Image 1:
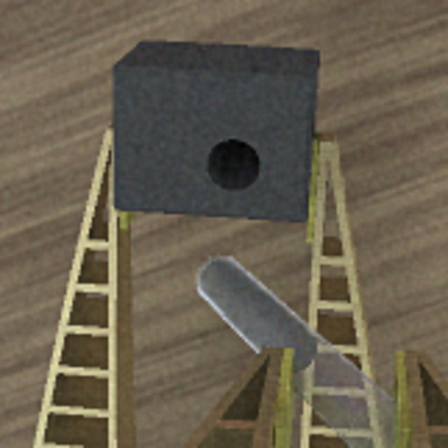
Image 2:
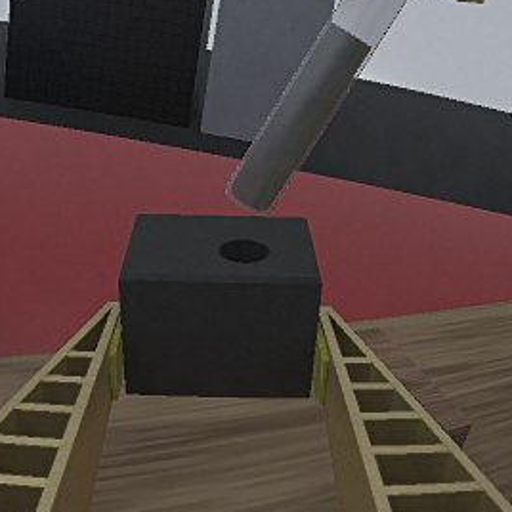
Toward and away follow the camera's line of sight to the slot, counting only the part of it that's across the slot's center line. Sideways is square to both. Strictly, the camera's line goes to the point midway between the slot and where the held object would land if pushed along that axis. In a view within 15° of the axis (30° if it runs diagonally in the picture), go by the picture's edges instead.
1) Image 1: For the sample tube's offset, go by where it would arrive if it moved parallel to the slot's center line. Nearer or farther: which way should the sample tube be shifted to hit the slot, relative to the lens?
Nearer

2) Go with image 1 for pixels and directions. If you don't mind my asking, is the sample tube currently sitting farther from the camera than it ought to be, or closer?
farther

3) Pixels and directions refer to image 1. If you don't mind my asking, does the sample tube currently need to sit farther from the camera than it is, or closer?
closer

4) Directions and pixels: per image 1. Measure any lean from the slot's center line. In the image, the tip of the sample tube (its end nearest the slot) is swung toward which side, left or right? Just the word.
left

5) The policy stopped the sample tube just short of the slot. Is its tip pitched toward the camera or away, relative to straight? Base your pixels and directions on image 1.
Its tip is pitched away from the camera.

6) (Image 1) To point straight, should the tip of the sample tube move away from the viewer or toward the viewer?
toward
